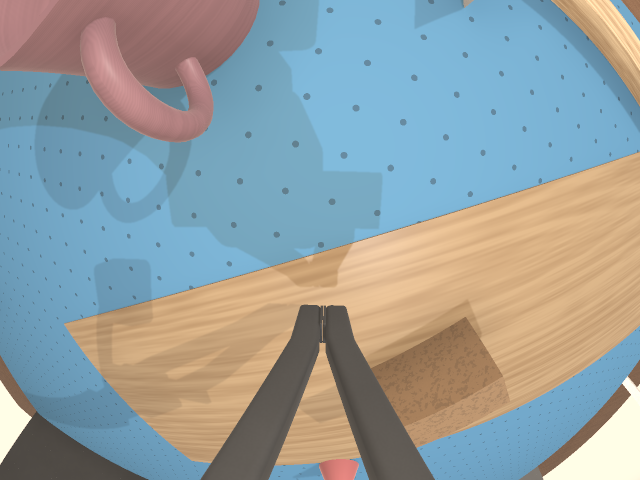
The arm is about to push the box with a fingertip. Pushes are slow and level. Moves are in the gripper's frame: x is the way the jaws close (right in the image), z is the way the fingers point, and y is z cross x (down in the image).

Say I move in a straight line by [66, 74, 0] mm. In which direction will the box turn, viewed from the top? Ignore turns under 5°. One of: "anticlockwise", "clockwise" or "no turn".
anticlockwise

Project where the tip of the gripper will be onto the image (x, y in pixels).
[420, 398]
